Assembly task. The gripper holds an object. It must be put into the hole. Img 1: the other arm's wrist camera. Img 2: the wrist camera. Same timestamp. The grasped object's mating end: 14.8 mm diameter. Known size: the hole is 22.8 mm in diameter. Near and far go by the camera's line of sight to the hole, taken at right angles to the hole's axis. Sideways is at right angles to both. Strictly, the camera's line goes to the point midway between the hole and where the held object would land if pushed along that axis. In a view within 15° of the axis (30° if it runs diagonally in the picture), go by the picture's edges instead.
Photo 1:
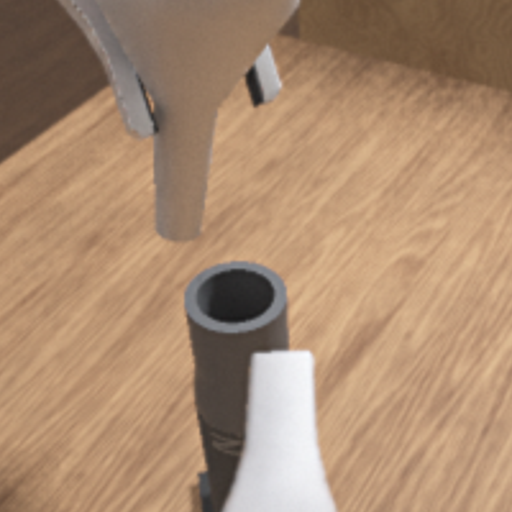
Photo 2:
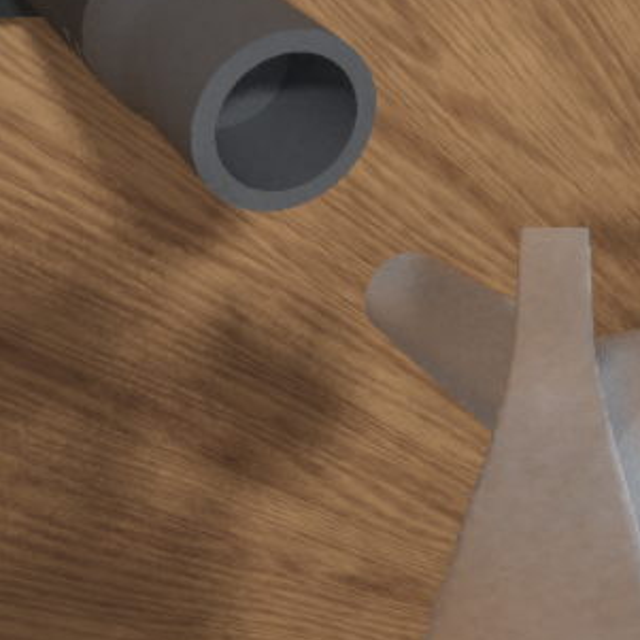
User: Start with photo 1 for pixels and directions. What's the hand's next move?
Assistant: Swing the object's rear end 10° left and 3° to the near side, pivoting on its tip. Move the object 13 mm right and 4 mm to the far side. Then slide it straight in.
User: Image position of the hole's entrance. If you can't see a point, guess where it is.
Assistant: (235, 295)
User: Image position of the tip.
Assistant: (178, 228)
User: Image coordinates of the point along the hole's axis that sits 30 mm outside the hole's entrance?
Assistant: (226, 211)
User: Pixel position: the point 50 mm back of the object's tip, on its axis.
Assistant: (190, 37)
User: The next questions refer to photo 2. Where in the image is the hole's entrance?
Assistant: (289, 123)
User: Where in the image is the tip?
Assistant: (403, 292)
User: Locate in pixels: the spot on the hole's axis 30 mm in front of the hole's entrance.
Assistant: (392, 213)
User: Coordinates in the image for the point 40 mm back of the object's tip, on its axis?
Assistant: (592, 424)
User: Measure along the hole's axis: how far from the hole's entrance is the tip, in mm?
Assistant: 30 mm
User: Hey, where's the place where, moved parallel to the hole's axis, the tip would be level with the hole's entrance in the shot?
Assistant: (304, 197)
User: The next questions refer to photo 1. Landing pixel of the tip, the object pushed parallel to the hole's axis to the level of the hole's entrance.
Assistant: (191, 311)
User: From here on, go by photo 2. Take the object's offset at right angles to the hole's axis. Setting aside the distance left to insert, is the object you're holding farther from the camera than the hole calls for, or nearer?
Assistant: Farther
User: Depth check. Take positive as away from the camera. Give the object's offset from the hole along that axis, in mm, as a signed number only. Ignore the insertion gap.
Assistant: +12
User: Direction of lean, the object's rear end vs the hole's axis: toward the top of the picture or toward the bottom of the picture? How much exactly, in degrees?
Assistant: up, 6°
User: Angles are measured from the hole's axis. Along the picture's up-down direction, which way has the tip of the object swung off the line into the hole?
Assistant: Downward
